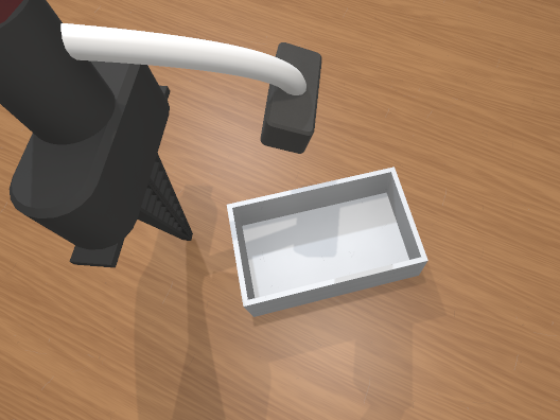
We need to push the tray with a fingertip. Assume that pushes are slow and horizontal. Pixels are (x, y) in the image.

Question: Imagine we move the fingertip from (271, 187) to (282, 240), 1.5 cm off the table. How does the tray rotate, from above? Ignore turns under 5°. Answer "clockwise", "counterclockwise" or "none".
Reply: counterclockwise

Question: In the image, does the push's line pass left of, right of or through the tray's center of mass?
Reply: Left of it

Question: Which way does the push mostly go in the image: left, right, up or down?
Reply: down
